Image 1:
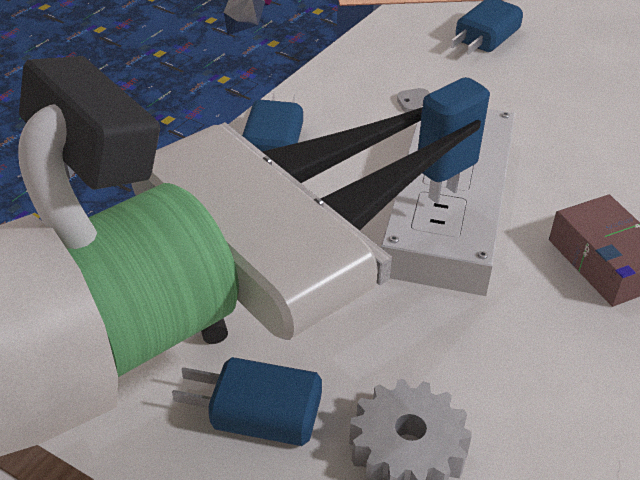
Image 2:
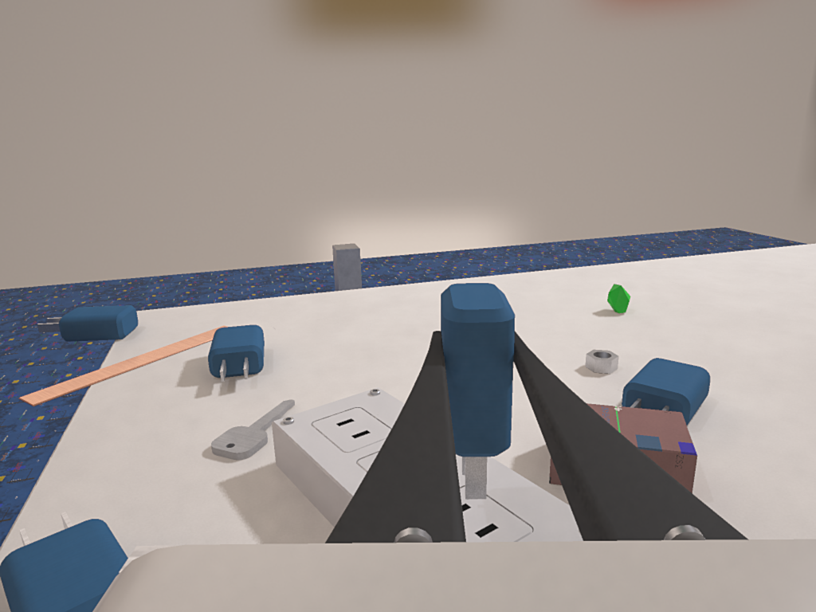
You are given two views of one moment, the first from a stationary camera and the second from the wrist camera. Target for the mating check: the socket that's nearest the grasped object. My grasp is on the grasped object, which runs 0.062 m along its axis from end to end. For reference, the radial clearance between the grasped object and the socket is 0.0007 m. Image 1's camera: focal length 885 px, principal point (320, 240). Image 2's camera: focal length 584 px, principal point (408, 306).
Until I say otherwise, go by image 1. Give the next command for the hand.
Twist the grasped object 37° counterclockwise, as seen from its rear end. Then slide it straight in.
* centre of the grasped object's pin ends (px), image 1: (442, 195)
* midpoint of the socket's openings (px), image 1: (439, 213)
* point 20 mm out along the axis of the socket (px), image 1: (443, 183)
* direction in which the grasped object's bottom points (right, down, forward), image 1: [-0.02, 0.73, 0.68]
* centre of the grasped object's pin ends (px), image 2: (473, 486)
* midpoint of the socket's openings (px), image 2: (472, 519)
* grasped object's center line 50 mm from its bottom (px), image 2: (475, 335)
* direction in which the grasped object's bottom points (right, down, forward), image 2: [0.02, 0.95, 0.30]
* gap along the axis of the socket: 0.0123 m
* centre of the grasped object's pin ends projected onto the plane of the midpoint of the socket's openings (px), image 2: (473, 519)
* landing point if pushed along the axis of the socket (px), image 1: (439, 213)
